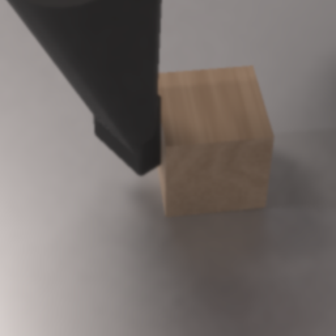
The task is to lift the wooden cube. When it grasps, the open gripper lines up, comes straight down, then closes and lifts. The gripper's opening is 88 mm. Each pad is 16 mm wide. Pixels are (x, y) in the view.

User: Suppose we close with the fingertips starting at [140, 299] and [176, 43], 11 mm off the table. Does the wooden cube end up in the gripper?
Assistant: Yes
